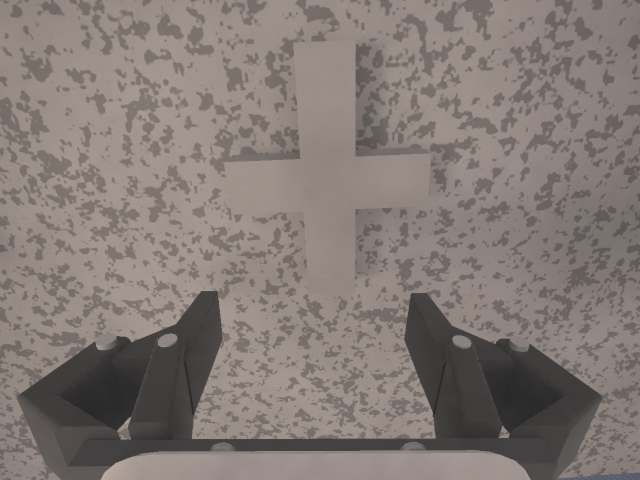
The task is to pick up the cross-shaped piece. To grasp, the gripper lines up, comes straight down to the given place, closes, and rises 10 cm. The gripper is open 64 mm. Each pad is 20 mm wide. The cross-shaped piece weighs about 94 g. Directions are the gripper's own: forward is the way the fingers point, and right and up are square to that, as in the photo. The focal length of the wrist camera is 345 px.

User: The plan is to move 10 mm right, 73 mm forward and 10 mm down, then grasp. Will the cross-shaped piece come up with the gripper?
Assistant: Yes

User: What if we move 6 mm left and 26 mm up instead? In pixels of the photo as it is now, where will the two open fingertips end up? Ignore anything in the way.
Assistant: (192, 246) and (397, 249)

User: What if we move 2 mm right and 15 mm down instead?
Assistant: (229, 350) and (407, 351)
